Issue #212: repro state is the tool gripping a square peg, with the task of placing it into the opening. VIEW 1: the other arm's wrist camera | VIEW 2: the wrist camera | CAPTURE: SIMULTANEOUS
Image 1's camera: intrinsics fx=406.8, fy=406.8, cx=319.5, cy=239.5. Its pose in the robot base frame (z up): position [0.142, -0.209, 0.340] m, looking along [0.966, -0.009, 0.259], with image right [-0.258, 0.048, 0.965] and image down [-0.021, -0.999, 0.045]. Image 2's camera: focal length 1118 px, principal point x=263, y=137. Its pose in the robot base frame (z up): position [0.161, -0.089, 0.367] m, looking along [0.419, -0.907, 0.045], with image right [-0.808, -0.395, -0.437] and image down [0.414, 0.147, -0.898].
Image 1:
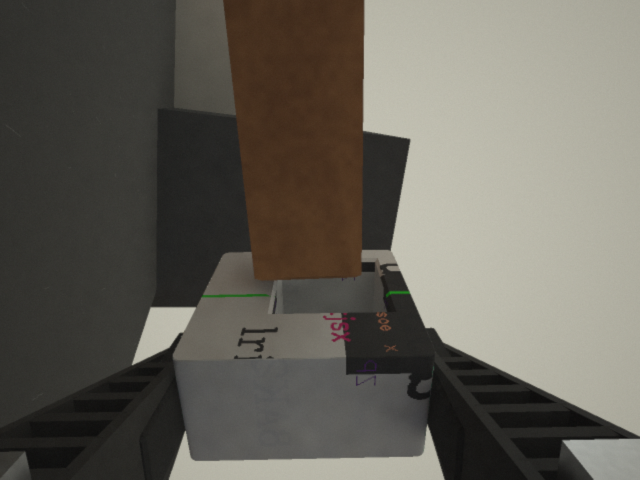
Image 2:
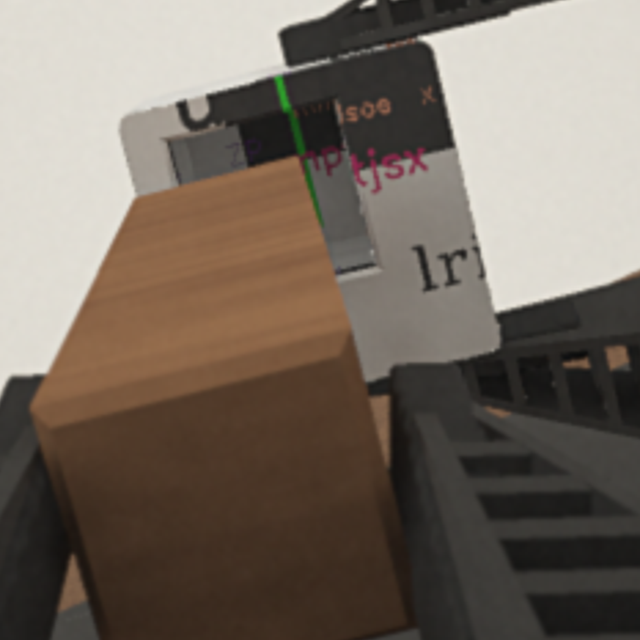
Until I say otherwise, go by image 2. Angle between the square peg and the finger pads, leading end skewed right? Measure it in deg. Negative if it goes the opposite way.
-1

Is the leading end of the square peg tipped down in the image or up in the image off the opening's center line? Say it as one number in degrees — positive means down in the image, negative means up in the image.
-1

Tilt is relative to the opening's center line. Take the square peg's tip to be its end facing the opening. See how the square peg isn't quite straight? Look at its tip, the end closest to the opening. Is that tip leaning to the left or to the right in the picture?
Left

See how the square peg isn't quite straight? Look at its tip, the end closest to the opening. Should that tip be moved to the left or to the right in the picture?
Right

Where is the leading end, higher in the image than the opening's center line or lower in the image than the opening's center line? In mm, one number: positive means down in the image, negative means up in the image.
6

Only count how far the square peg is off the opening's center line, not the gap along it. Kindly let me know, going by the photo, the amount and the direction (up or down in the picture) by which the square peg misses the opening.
Down, 6 mm

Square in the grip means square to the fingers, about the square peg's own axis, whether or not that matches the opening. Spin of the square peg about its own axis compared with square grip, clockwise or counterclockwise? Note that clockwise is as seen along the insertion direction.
Counterclockwise

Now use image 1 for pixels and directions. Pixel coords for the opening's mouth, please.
x=329, y=282

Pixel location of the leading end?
x=308, y=258

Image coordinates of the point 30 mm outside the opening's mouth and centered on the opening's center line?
x=329, y=137

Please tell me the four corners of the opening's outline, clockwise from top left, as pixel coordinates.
x=280, y=260, x=375, y=259, x=391, y=309, x=271, y=312

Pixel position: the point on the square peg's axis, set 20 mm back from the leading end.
x=304, y=169

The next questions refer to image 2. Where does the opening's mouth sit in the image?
x=272, y=205

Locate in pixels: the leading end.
x=236, y=254

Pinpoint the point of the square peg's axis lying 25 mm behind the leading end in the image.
x=235, y=312

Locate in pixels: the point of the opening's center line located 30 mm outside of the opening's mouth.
x=267, y=261

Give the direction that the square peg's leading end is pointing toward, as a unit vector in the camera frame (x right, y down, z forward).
[-0.02, -0.14, 0.99]

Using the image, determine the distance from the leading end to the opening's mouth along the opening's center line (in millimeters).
3

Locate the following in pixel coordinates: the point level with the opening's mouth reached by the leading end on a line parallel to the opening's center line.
x=238, y=248

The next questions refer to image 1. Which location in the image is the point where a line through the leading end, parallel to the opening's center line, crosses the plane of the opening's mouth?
x=309, y=270

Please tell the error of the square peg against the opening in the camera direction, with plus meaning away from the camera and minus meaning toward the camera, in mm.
+6 mm
